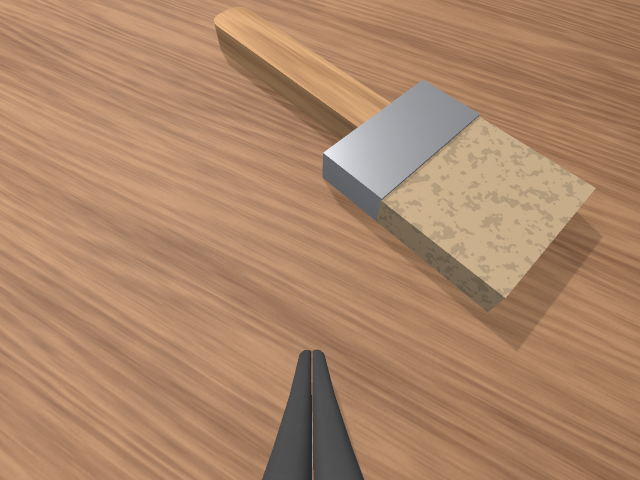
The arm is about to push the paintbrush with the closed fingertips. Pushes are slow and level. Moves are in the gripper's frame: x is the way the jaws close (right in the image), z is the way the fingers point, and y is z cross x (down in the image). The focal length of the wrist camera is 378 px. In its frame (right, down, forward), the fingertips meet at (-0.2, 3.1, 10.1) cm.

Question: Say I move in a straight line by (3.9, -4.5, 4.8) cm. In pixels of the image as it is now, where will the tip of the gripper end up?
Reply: (421, 164)

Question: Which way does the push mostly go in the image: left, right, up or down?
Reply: up

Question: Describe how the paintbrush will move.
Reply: It slides, and turns counterclockwise by about 15° (seen from above).
